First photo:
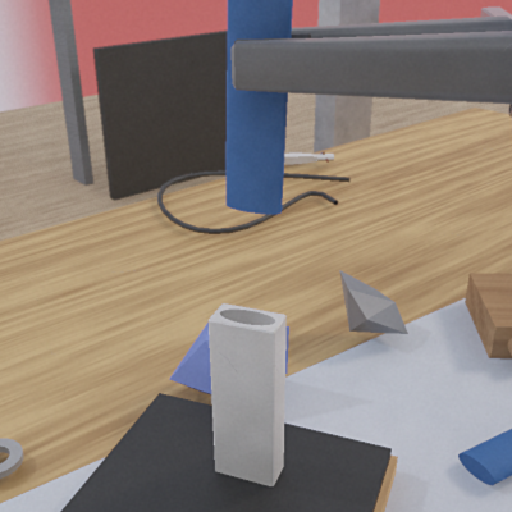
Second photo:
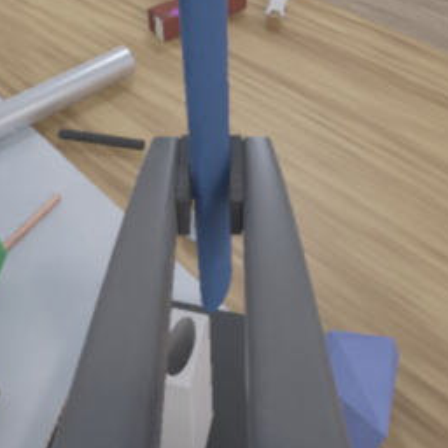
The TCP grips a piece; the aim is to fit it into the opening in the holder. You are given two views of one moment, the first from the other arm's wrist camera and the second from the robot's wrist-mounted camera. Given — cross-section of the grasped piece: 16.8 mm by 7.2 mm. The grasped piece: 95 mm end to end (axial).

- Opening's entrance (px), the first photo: (247, 317)
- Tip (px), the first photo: (253, 208)
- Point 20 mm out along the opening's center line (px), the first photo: (246, 255)
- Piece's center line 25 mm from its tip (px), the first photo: (256, 120)
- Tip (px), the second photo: (216, 280)
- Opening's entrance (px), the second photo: (180, 345)
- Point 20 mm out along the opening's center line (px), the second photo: (176, 302)
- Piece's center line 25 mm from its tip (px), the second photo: (213, 216)
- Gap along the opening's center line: 30.0 mm
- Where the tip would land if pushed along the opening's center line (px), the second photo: (218, 346)
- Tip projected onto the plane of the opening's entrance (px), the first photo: (254, 300)
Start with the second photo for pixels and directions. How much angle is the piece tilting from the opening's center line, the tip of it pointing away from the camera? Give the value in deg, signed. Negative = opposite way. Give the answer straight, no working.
2
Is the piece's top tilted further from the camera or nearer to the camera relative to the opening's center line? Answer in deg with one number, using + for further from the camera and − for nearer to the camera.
-2
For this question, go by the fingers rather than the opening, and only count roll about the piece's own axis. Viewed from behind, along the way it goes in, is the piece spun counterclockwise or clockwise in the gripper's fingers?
clockwise
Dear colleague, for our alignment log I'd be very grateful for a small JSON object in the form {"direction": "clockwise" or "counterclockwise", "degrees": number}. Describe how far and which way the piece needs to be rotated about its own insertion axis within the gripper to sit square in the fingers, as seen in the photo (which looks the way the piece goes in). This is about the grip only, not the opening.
{"direction": "counterclockwise", "degrees": 11}
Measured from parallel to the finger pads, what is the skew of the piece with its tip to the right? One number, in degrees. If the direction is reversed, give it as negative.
1
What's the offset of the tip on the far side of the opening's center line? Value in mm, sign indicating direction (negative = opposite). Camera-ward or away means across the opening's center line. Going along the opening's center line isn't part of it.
-1.4
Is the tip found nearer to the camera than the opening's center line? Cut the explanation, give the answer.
Yes
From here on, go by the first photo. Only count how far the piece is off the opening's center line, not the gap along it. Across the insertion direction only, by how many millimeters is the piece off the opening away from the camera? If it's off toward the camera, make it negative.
+10.1 mm
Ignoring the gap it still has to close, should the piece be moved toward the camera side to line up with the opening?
Yes
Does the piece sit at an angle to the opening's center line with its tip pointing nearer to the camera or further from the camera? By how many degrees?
Further, 1°
